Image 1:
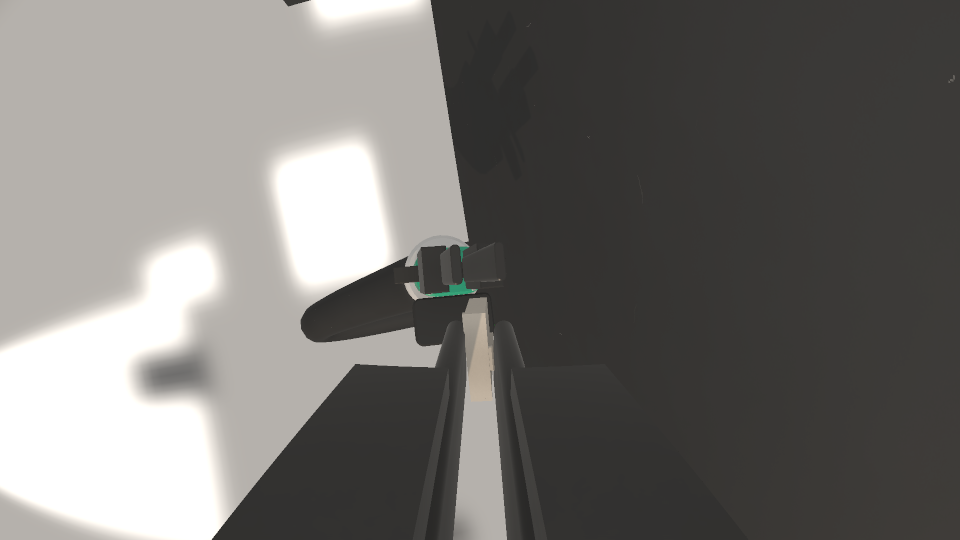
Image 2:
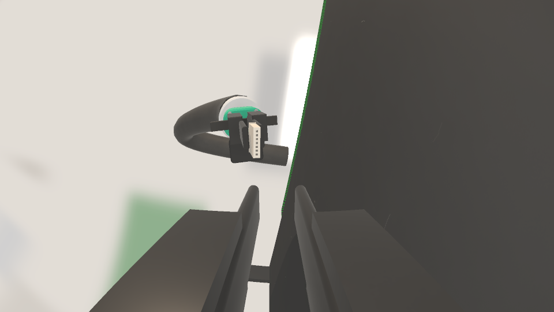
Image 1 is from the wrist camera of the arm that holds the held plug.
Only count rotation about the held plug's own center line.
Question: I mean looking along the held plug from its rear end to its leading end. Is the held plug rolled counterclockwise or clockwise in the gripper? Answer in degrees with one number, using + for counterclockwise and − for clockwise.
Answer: 5
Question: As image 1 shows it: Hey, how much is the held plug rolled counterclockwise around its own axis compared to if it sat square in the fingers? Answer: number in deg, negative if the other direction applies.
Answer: 5
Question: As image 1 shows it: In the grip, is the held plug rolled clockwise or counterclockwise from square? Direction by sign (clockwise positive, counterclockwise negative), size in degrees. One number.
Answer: -5
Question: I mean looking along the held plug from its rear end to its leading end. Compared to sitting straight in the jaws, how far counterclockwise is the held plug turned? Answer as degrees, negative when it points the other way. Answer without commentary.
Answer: 5
